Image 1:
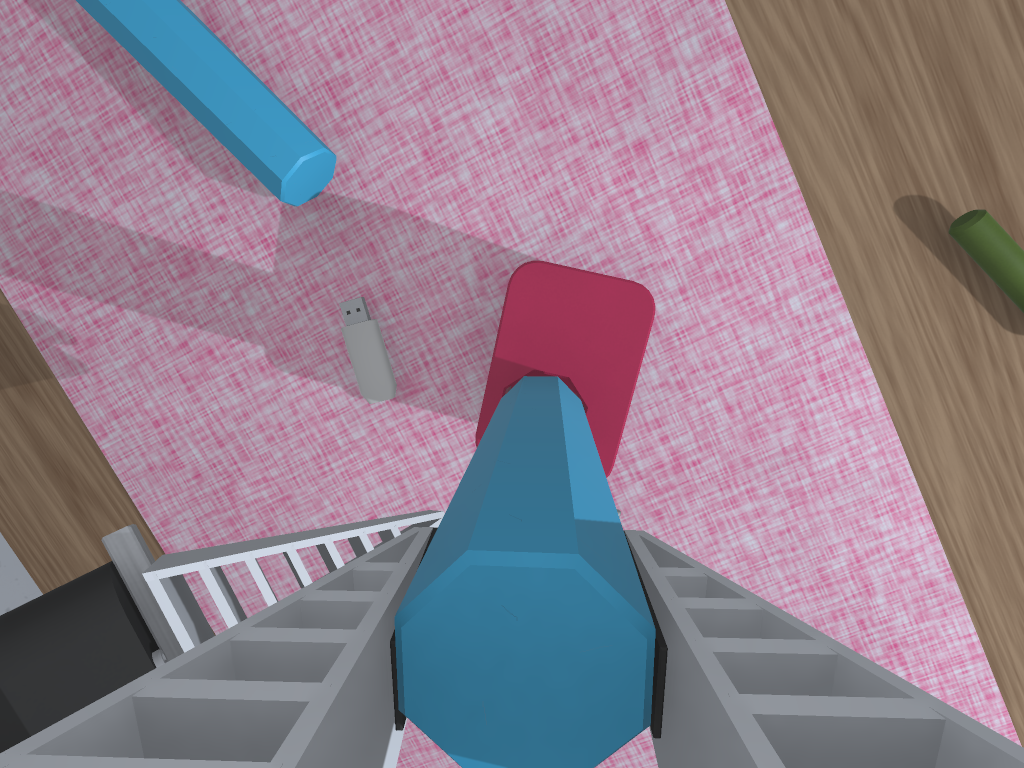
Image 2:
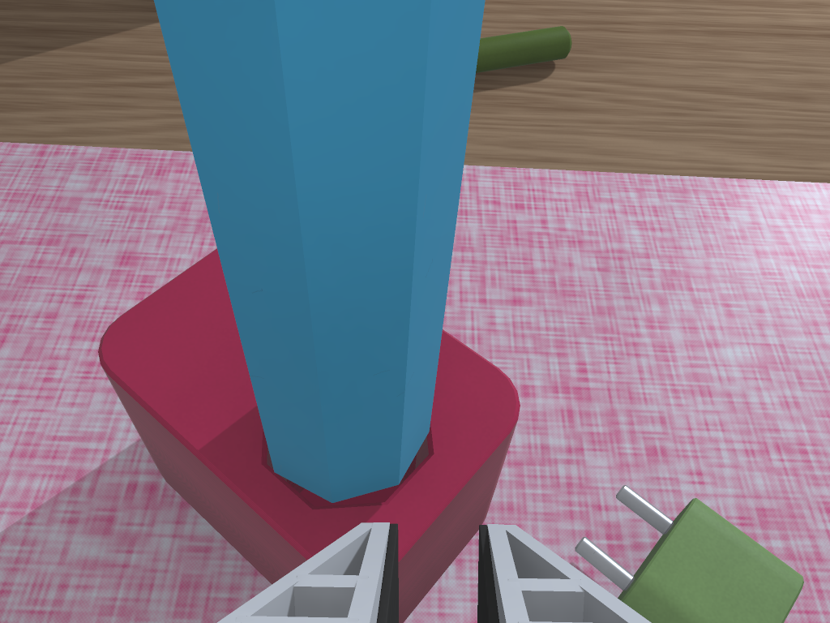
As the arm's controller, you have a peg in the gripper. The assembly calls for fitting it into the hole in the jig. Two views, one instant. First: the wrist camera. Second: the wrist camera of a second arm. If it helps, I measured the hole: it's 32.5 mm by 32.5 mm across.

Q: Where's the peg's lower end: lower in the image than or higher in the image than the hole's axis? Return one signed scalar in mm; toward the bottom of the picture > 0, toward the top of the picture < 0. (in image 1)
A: -0.1
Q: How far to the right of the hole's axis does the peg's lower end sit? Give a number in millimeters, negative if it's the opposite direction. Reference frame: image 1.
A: -0.5
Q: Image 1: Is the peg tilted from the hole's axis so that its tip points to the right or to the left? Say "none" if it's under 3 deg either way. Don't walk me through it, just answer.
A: none
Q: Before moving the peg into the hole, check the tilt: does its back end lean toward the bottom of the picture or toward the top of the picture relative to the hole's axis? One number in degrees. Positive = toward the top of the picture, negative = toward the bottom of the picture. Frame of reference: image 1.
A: 0
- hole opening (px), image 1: [541, 414]
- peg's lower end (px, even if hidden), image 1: [540, 414]
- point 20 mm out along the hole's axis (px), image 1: [540, 427]
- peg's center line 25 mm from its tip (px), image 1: [539, 431]
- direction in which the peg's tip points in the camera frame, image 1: [0.07, -0.17, 0.98]
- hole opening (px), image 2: [347, 427]
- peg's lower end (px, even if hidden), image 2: [345, 426]
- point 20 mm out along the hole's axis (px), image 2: [344, 374]
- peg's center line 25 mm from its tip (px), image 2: [341, 357]
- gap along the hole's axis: 1.1 mm
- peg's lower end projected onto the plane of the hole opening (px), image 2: [345, 428]
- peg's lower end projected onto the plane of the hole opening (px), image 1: [540, 414]
